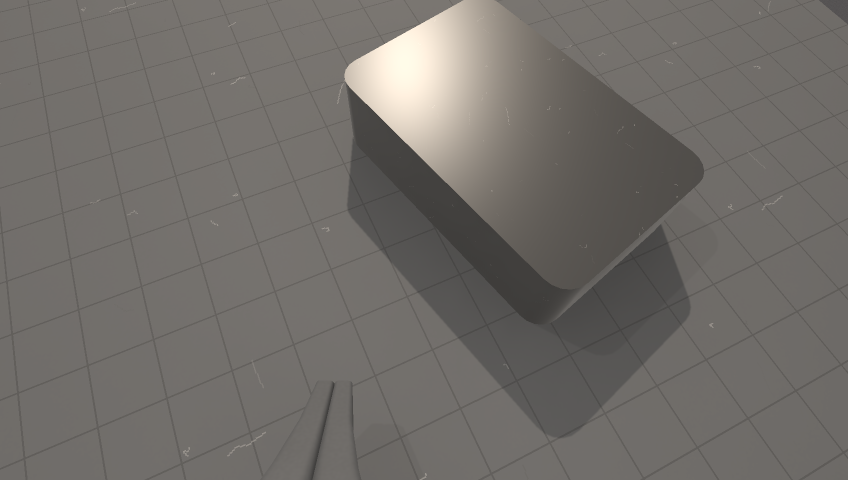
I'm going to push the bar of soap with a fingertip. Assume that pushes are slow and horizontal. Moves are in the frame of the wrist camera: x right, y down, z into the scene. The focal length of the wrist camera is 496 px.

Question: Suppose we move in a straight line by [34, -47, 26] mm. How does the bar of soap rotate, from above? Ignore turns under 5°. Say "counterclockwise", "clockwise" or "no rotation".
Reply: no rotation

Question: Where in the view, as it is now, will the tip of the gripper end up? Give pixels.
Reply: [483, 190]

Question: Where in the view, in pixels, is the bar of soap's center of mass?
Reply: [508, 148]

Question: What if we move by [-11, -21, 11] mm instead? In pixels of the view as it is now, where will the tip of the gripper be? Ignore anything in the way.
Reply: [298, 297]

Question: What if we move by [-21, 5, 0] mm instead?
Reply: [235, 428]

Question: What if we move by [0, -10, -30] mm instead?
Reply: [300, 402]
